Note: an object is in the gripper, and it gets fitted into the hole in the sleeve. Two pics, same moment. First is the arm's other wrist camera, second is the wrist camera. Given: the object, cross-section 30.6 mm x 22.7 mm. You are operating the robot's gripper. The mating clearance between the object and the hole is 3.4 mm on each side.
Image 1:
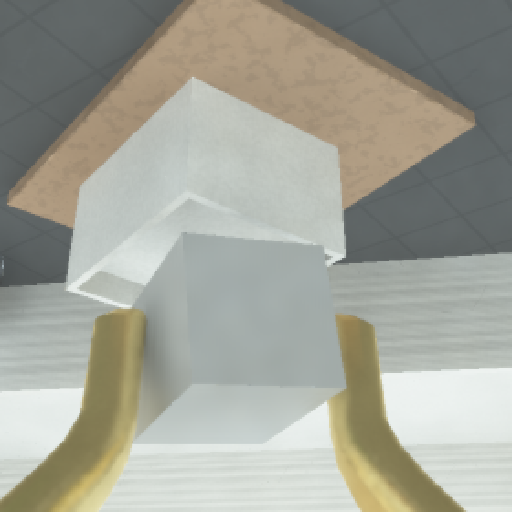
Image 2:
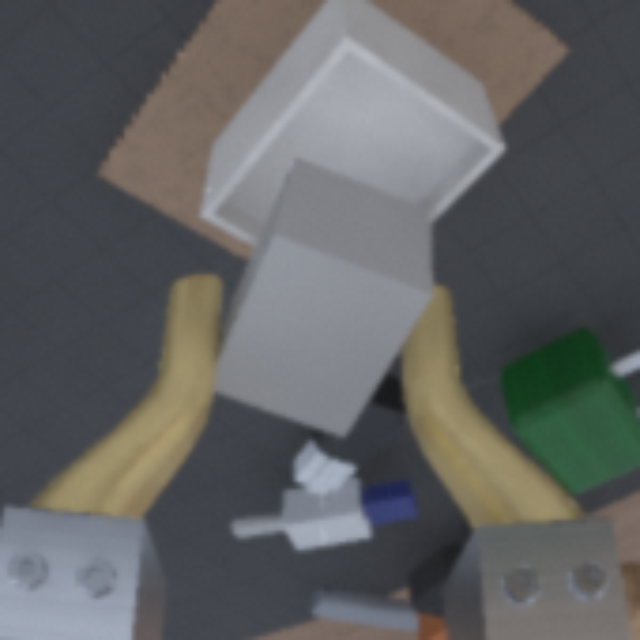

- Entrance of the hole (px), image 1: (199, 273)
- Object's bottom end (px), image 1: (219, 281)
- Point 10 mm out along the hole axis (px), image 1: (197, 325)
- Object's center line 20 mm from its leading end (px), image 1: (230, 403)
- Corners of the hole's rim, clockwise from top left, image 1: (76, 288), (188, 198), (333, 257), (208, 331)
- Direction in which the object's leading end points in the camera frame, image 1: [-0.09, -0.87, 0.49]
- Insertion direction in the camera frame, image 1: [0.02, -0.83, 0.56]
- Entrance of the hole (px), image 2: (350, 182)
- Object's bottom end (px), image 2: (326, 257)
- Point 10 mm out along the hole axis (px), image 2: (352, 218)
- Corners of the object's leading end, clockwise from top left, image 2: (295, 156), (430, 209), (354, 346), (232, 300)
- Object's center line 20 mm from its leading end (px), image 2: (314, 335)
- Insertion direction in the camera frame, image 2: [0.01, -0.53, 0.85]
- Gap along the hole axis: 7 mm
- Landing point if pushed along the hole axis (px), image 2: (326, 232)
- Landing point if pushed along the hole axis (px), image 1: (220, 244)

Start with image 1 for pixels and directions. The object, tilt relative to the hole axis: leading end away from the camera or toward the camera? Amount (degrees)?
Toward, 4°

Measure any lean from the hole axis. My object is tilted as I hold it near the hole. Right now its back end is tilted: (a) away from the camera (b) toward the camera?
a

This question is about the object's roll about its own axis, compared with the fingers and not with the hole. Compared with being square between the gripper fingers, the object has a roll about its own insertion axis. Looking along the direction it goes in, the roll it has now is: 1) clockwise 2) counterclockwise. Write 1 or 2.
1

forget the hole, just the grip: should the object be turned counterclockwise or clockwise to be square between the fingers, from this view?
counterclockwise

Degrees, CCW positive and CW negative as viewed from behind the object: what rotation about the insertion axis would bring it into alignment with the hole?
-15°

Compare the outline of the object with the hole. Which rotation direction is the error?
Counterclockwise

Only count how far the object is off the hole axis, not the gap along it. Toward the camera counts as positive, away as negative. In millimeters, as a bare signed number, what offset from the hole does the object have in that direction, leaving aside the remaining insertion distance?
10

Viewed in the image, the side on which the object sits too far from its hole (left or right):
Right

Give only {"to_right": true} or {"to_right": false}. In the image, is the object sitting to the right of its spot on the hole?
{"to_right": true}

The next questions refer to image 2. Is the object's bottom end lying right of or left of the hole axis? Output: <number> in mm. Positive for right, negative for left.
-4

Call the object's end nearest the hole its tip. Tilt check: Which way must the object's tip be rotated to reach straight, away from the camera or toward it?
The tip must be rotated 5° toward the camera.
